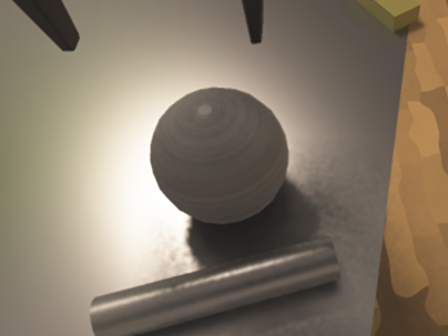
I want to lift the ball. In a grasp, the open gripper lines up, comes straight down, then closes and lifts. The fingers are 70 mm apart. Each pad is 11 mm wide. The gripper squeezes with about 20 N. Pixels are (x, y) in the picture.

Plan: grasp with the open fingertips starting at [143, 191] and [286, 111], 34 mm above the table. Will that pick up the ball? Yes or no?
Yes
